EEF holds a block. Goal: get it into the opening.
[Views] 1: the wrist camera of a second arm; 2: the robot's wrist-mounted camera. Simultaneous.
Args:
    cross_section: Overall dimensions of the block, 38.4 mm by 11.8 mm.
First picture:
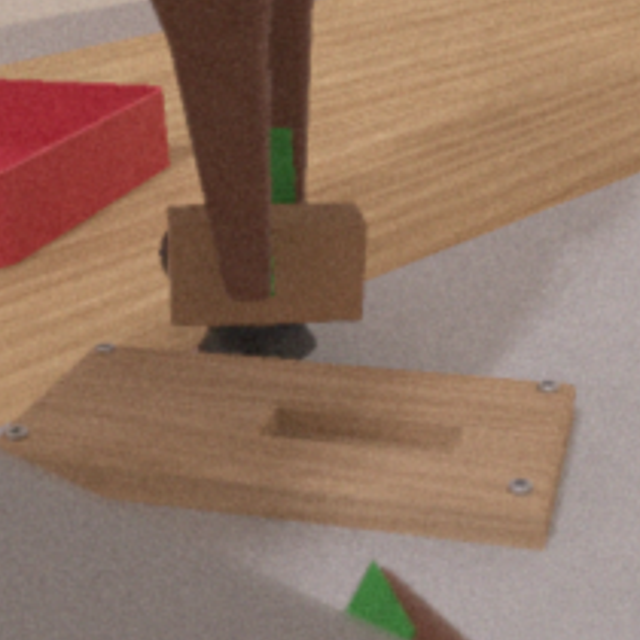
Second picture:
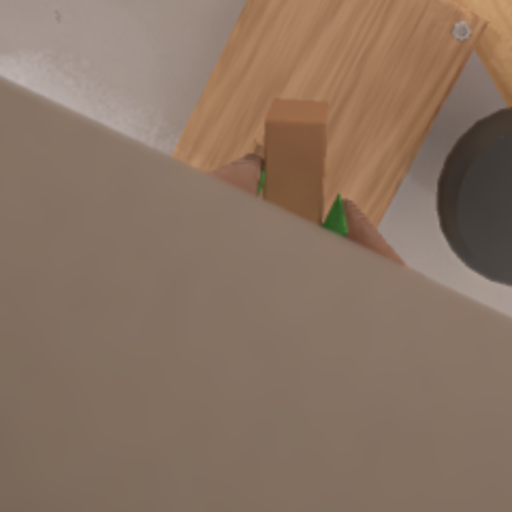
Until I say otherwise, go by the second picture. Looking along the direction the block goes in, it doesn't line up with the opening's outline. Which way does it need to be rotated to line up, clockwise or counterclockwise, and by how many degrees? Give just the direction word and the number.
clockwise 24.1
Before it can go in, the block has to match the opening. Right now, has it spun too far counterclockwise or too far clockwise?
counterclockwise
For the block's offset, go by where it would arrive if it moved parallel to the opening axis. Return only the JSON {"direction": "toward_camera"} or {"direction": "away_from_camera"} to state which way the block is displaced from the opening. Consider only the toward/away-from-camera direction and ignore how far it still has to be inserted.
{"direction": "toward_camera"}
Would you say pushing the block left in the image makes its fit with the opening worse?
No
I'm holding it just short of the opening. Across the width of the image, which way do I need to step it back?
To the left.
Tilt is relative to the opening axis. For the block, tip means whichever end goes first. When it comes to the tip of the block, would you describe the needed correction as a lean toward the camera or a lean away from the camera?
Away
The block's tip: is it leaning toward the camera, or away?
toward
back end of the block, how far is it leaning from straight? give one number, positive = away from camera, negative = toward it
+4.1°
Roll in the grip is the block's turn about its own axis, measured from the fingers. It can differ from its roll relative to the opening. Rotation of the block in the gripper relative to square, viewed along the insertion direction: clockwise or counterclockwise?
Counterclockwise
